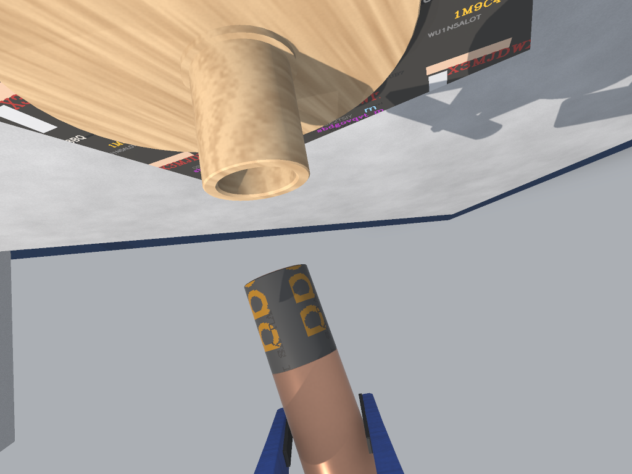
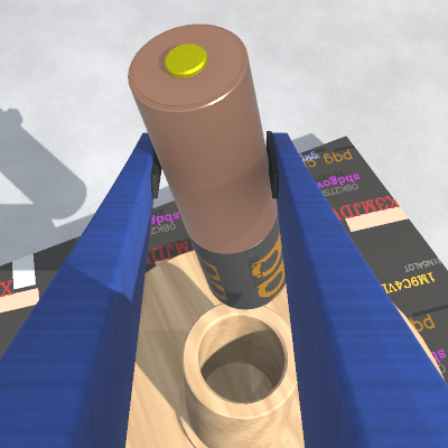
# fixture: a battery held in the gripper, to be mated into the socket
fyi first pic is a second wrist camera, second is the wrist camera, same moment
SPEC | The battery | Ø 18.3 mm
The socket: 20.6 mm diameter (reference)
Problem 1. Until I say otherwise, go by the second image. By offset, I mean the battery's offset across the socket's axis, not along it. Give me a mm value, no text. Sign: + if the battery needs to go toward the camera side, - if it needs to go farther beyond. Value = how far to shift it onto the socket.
9.6
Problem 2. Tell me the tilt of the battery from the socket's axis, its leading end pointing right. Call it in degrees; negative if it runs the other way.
+10.0
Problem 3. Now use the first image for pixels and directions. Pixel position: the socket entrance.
(257, 183)
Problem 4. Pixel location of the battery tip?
(275, 275)
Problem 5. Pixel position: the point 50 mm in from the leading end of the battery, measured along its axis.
(339, 460)
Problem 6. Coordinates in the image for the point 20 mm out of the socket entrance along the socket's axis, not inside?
(269, 257)
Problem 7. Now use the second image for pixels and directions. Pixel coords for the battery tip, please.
(247, 270)
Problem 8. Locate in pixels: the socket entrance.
(241, 355)
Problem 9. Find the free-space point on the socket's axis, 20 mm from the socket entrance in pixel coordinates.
(244, 319)
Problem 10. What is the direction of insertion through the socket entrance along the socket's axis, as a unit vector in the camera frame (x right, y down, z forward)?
[0.00, 0.66, 0.75]
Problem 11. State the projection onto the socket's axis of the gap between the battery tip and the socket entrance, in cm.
2.37 cm
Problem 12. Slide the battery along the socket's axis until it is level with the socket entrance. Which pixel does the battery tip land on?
(243, 317)
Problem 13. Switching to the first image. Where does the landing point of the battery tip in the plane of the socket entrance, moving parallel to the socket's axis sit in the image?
(262, 194)
